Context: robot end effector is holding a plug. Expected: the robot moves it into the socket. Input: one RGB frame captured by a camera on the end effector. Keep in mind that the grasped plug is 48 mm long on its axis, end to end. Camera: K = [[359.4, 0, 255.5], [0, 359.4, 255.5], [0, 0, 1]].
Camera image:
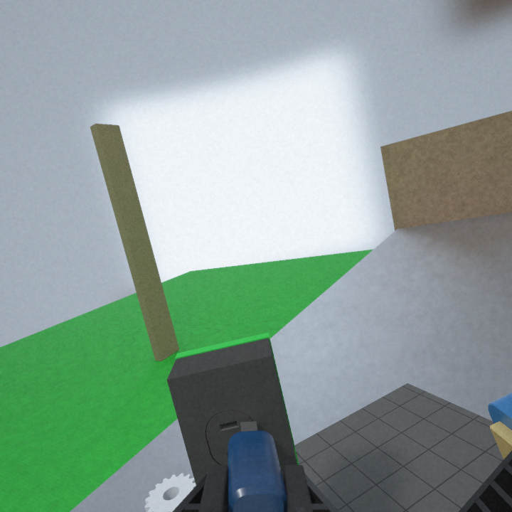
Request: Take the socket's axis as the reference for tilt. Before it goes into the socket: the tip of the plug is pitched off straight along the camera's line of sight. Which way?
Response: Away from the lens

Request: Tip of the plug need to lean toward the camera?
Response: Yes

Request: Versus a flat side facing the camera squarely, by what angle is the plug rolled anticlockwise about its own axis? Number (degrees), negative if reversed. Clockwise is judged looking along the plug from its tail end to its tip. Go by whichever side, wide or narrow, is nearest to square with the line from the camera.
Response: -6

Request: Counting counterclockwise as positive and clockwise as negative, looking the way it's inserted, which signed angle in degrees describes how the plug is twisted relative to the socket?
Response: -13°

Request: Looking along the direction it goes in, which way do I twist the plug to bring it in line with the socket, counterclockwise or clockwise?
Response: Twist it 13° counterclockwise.

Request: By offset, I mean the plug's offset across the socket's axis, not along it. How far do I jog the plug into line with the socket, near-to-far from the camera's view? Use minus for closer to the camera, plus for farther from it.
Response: +2.0 mm

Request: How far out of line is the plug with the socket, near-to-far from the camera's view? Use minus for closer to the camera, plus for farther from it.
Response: -2.0 mm

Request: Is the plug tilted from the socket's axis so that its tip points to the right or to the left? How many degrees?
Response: 3° left

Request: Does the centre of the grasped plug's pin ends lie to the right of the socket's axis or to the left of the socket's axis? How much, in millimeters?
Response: 6.6 mm right
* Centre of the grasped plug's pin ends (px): (248, 437)
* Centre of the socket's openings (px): (232, 439)
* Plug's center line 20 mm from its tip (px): (251, 469)
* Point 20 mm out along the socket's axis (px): (230, 474)
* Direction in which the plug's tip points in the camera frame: [-0.08, -0.06, 0.99]
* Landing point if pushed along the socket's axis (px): (248, 435)
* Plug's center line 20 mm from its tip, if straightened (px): (249, 473)
